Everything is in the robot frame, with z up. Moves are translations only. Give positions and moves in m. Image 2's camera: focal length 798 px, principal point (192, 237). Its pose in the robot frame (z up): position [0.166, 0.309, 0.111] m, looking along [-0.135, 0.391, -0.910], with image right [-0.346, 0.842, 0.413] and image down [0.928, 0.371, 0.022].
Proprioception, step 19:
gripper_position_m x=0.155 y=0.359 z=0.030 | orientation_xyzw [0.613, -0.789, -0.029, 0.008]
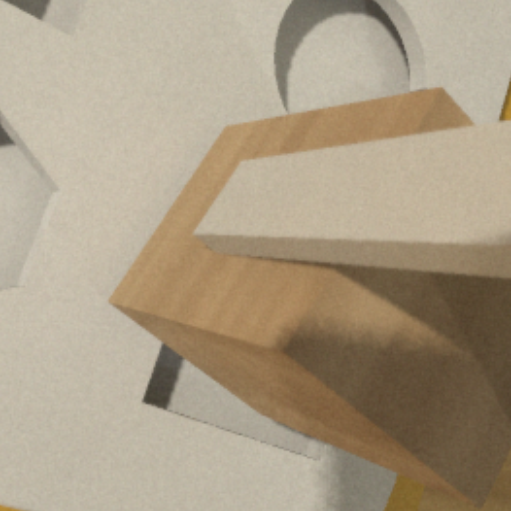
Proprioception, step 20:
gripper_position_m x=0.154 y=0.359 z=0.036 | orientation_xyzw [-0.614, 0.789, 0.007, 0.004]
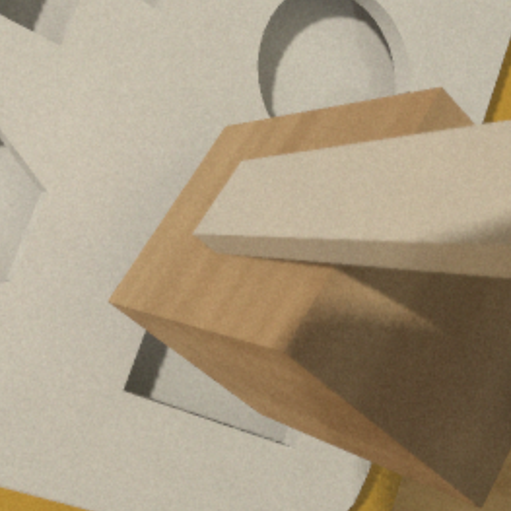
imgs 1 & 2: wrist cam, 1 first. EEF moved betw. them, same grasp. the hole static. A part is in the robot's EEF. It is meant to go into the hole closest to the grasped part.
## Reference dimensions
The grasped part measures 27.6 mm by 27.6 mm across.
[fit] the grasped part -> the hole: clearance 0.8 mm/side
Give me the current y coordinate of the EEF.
0.359

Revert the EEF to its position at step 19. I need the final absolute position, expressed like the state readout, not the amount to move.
x=0.155 y=0.359 z=0.030
